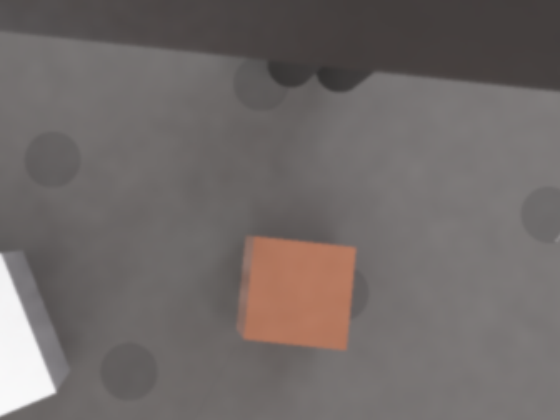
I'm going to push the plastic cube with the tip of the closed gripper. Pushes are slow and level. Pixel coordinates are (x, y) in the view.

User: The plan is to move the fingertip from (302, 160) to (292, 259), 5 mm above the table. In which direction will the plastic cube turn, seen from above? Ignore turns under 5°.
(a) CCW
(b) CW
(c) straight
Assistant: c
